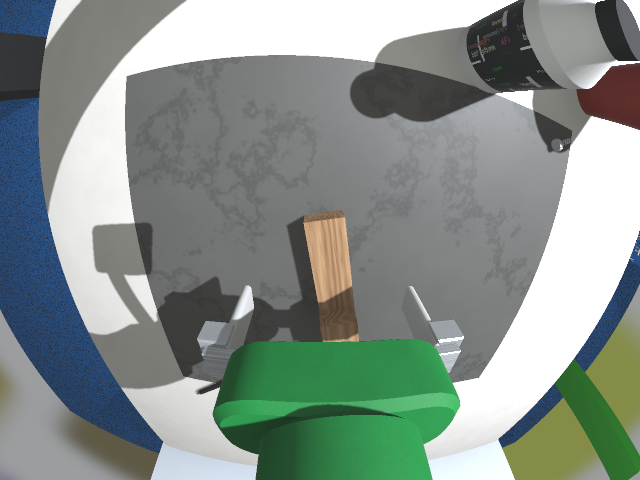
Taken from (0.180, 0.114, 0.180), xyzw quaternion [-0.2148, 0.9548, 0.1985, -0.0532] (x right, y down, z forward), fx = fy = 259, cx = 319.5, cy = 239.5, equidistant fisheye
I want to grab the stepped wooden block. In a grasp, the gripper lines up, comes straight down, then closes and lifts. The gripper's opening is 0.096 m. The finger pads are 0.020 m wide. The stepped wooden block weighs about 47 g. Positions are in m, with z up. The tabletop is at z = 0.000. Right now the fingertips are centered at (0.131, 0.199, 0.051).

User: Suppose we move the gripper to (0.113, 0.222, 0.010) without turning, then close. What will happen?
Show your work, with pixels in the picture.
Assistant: Open fingertips: (274, 296) and (390, 296)
Their height above the table: 0.010 m
Way in: clear.
The fingers overlap it by 0.028 m from their tips.
Width at the pads: 0.030 m
Once gripped, the pads press on it about 5° from head-on.
Weight: about 47 g
Center of mass: (335, 299), 0.005 m horizontally from the middle of where it's gripped
The pads can hold that.
Answer: It's held firmly, and lifts cleanly.

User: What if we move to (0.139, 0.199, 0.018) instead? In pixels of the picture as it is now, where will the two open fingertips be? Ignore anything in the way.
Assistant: (251, 267) and (381, 268)

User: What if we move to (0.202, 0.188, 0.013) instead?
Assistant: (182, 219) and (311, 219)

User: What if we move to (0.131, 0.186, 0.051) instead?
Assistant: (259, 282) and (414, 282)
